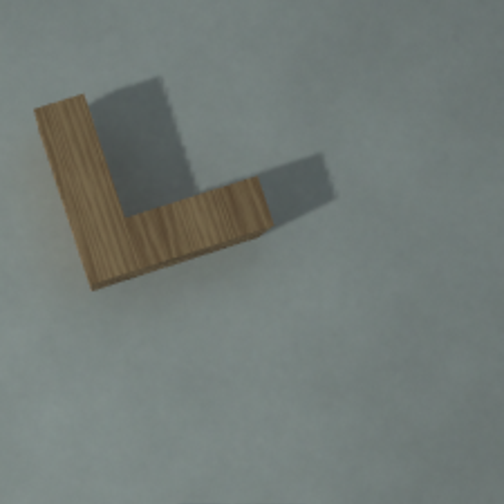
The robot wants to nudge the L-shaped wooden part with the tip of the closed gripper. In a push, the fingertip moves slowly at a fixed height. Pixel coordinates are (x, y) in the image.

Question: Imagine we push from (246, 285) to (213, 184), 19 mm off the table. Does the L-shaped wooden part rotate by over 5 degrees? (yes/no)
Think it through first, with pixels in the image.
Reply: In the image, it goes mostly up.
The center of mass is at (134, 210). Projected to the push's height, it's at (135, 206).
The push's line passes right of the center of mass.
Pushing up, right of the center of mass, turns it counterclockwise.
Answer: yes
